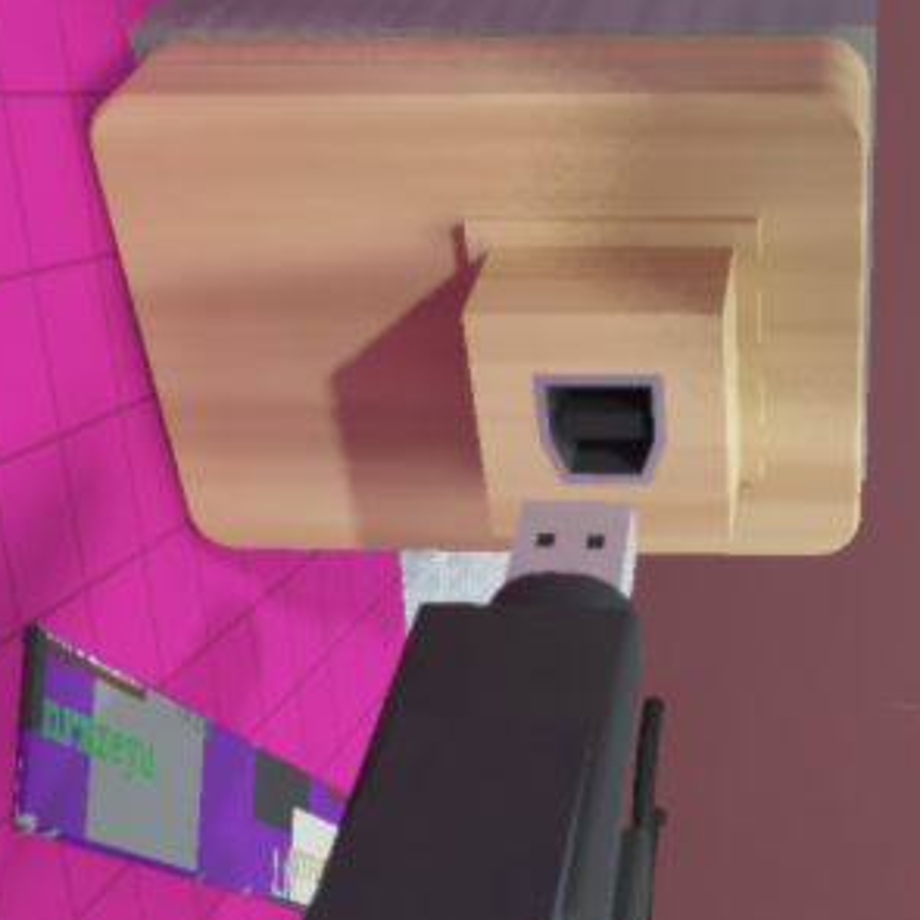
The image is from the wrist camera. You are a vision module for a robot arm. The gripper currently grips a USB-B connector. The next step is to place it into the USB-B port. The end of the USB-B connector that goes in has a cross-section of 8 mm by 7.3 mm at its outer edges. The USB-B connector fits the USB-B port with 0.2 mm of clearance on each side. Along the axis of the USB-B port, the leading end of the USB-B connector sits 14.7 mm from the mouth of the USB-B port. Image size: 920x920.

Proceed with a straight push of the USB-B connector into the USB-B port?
No. Shift the USB-B connector 0.0006 m to the left and 0.0014 m nearer to the camera. Then push it straight in.
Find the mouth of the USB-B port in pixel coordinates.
[602, 430]
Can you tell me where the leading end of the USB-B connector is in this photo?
[581, 542]
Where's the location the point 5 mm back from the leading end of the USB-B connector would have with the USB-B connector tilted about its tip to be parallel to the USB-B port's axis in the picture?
[572, 578]
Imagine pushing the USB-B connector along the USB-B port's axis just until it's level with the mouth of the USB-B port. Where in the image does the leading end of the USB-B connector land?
[605, 447]
